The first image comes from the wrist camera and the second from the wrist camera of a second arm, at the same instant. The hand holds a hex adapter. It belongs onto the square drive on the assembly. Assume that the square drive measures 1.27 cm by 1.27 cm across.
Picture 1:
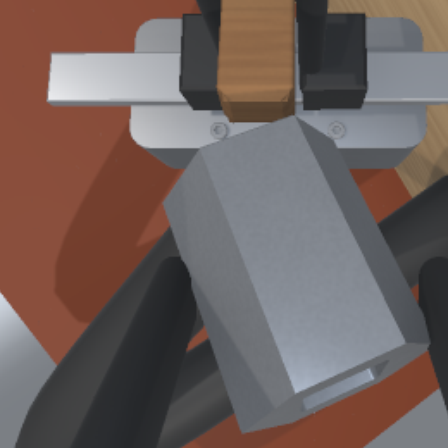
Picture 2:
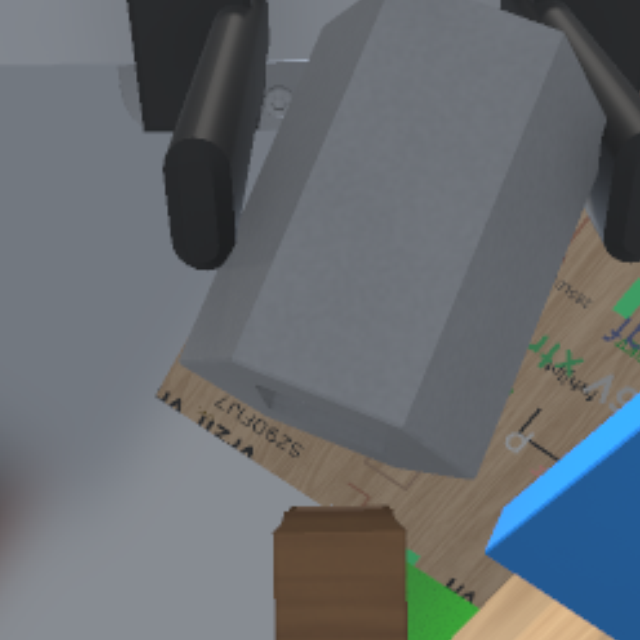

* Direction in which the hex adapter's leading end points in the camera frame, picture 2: [-0.38, 0.92, -0.09]
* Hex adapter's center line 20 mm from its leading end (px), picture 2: (401, 235)
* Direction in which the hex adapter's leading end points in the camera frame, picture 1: [-0.39, -0.78, 0.49]
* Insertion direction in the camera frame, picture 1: [0.00, -0.90, 0.43]
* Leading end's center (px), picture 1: (250, 169)
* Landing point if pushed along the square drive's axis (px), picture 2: (325, 510)
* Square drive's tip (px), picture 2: (338, 508)

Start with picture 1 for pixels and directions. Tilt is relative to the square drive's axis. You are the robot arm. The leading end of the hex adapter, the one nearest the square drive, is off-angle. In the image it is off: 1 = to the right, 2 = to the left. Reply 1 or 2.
2

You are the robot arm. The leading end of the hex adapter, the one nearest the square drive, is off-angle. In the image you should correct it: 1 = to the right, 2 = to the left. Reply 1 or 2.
1

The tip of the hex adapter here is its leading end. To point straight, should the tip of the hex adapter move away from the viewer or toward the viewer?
toward

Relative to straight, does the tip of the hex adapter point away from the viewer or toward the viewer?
away
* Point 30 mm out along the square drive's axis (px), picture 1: (251, 295)

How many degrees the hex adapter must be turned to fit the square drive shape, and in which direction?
4° counterclockwise

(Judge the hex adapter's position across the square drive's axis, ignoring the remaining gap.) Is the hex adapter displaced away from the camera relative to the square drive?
Yes

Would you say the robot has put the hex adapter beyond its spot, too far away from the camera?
Yes
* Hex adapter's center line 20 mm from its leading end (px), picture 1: (296, 276)

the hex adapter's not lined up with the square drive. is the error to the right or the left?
to the left
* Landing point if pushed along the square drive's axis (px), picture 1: (251, 122)

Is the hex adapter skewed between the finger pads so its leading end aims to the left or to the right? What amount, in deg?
Left, 23°
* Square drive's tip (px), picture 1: (257, 112)
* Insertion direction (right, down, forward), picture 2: [0.02, 1.00, 0.02]
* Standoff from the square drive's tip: 8.6 mm
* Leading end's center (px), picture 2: (324, 421)
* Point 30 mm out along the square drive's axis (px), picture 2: (333, 209)

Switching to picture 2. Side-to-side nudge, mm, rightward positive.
1.3 mm
